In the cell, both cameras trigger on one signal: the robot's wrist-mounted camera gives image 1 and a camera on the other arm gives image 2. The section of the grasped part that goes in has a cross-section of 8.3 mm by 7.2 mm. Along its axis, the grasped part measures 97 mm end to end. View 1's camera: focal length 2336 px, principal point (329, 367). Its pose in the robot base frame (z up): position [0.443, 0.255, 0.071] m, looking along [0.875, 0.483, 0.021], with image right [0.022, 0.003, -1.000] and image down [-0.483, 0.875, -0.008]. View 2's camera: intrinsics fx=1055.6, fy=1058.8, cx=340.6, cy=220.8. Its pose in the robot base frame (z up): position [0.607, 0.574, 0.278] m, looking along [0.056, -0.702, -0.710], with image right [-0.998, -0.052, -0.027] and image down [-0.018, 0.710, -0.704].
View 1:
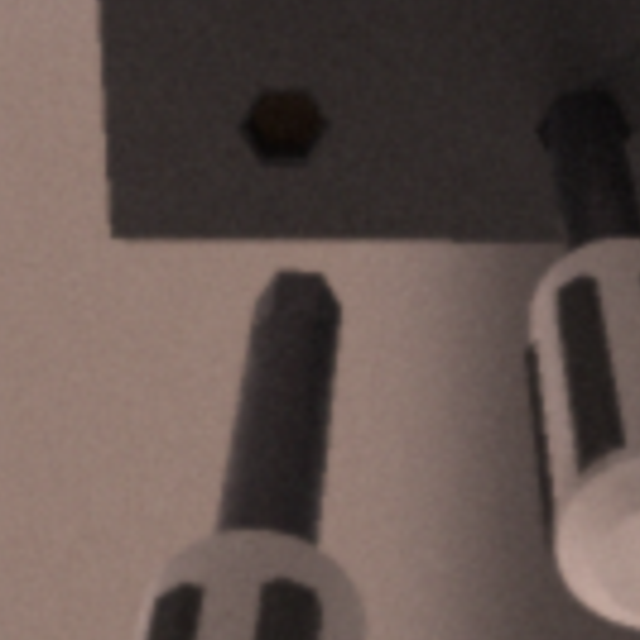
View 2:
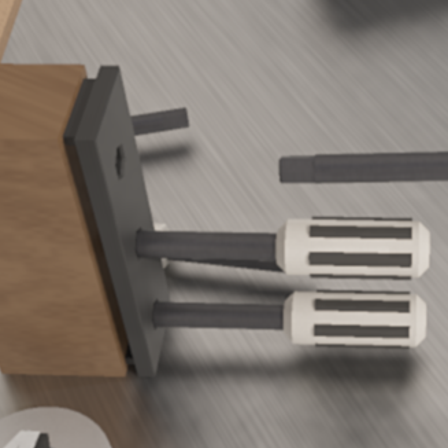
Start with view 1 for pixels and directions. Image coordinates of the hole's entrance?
(286, 128)

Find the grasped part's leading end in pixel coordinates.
(298, 302)

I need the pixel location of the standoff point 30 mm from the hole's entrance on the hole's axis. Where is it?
(274, 244)

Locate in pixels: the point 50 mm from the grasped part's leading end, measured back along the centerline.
(259, 587)

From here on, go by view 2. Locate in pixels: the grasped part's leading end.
(280, 169)

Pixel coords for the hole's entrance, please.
(120, 162)

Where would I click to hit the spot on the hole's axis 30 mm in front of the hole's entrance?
(226, 163)

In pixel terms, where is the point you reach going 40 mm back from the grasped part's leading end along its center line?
(422, 166)

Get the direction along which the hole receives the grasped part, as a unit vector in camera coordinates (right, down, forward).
[-1.00, -0.02, 0.06]

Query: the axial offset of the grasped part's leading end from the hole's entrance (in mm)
44.8 mm

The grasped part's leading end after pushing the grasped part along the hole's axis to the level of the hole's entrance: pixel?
(122, 167)

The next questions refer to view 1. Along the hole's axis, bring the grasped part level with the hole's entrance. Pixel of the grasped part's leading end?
(312, 120)

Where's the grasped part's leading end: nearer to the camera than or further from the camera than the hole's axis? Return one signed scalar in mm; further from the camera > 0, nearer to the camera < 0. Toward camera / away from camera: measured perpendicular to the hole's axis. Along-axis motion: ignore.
-1.3

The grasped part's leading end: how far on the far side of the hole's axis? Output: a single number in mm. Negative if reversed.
-1.3

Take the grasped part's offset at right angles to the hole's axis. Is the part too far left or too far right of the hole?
right

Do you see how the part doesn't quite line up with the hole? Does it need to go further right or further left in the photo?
It needs to go further left.

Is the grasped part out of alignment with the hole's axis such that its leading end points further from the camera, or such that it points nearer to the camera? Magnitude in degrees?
further, 1°

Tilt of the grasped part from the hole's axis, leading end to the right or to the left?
right
